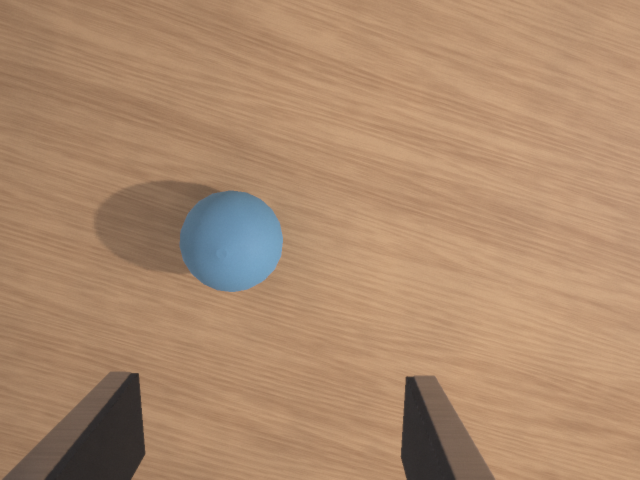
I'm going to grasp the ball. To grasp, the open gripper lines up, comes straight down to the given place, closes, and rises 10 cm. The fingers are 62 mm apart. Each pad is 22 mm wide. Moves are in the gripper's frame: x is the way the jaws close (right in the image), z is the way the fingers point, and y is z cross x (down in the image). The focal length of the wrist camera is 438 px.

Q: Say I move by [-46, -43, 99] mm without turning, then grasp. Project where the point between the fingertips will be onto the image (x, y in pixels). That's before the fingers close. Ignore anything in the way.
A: [189, 189]

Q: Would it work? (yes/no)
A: no

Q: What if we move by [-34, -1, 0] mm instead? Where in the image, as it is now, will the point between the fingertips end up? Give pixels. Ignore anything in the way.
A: [131, 410]

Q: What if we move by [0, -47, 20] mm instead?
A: [279, 206]

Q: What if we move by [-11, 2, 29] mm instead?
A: [247, 363]

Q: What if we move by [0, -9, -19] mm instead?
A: [262, 435]
